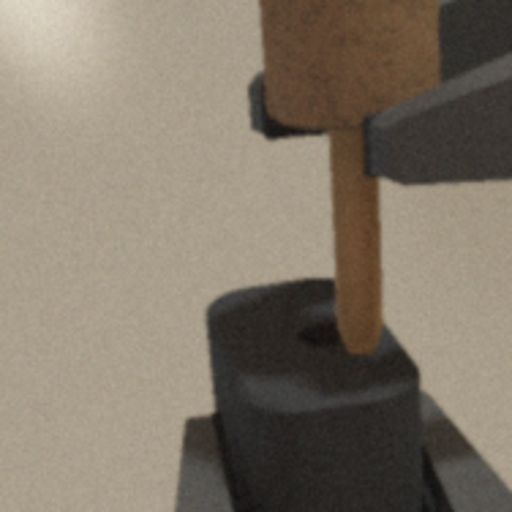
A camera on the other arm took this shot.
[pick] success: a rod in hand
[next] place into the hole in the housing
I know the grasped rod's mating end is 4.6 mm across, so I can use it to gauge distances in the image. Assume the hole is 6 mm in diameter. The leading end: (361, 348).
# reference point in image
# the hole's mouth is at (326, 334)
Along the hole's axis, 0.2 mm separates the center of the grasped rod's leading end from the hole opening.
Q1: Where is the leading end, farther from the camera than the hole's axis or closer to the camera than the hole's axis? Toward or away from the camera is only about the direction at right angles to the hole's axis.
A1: Closer

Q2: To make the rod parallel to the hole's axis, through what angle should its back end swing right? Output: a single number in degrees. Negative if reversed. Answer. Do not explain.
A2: 0

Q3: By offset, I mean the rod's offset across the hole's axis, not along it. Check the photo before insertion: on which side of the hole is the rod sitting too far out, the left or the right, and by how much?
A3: The right, 3.5 mm

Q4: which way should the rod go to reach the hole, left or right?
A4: left

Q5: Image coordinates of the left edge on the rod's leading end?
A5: (346, 349)

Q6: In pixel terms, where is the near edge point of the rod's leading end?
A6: (361, 354)

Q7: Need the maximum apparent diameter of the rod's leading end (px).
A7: 30 px

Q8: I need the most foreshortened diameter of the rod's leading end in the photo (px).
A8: 12 px

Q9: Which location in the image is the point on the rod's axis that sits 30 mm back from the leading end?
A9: (349, 43)

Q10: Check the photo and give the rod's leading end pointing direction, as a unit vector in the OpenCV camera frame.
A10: [0.11, 0.86, 0.50]

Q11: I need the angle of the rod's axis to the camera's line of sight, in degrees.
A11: 65 degrees

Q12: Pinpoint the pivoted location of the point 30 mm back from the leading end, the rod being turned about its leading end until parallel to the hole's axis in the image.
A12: (349, 43)

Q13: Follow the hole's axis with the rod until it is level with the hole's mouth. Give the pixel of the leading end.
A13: (361, 349)
